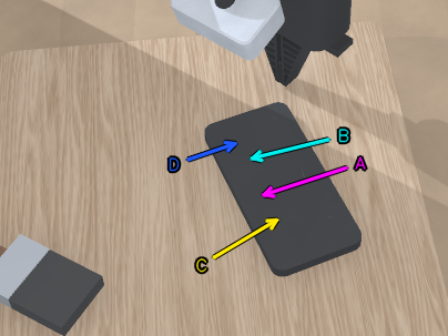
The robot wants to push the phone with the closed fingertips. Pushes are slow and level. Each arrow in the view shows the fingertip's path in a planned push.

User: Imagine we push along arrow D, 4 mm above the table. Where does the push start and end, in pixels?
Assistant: From (188, 159) to (235, 143)

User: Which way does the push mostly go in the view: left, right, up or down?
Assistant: right

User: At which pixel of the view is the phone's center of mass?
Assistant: (280, 184)

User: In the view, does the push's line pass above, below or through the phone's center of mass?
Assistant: Above it

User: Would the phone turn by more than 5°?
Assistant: Yes.
